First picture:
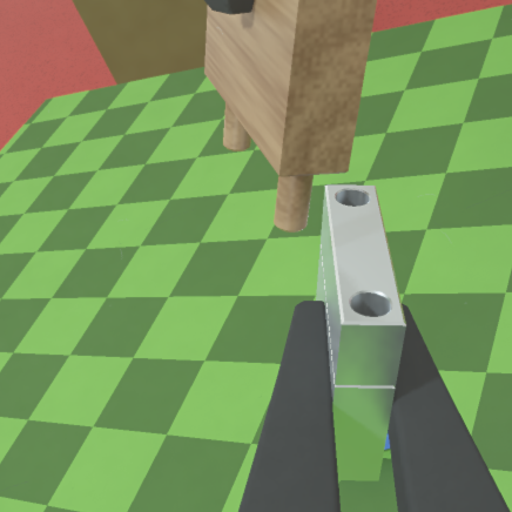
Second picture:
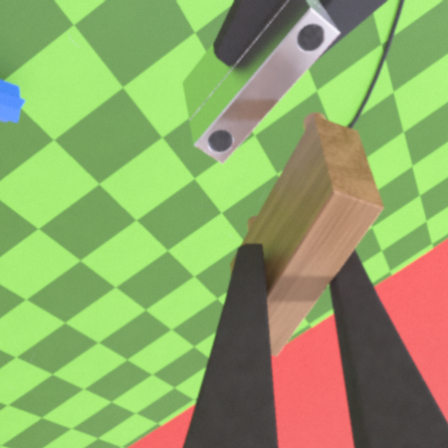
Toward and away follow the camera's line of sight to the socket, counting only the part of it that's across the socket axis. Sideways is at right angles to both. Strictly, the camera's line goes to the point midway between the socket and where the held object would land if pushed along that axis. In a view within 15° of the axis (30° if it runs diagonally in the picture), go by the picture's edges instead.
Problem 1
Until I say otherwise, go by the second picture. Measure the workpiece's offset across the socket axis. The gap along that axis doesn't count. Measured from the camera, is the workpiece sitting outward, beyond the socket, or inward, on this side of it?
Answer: Outward

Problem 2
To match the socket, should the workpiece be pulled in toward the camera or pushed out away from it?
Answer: Pulled in

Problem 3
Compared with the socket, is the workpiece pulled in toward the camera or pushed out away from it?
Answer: Pushed out

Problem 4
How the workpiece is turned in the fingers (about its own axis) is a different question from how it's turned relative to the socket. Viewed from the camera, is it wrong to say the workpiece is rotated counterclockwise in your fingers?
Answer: Yes

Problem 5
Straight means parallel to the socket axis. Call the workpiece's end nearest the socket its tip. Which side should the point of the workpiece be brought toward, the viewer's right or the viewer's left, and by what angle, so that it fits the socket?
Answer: The viewer's left, 6°

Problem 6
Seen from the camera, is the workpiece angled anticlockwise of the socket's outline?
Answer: Yes
